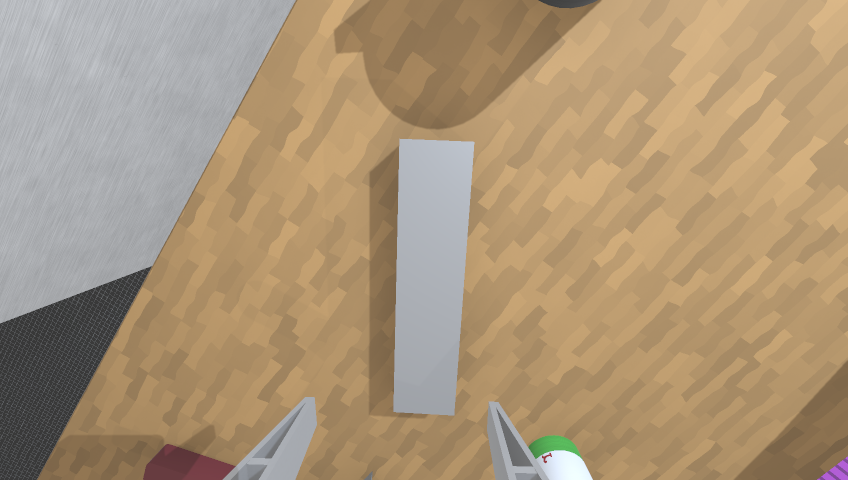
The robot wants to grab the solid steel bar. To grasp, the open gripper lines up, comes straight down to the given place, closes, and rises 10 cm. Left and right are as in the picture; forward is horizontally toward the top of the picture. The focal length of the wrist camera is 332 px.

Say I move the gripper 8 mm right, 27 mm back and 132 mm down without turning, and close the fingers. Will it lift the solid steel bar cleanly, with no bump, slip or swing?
No.

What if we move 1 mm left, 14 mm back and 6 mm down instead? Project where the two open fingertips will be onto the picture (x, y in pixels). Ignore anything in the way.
[321, 431] and [479, 435]

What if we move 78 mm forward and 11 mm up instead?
[276, 173] and [509, 174]

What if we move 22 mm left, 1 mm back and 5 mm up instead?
[242, 421] and [419, 426]

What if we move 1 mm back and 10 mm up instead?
[304, 437] and [492, 443]

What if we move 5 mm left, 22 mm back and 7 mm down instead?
[313, 448] and [468, 452]

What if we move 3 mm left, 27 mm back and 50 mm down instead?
[349, 383] and [464, 386]

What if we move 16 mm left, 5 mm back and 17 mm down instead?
[292, 388] and [439, 392]
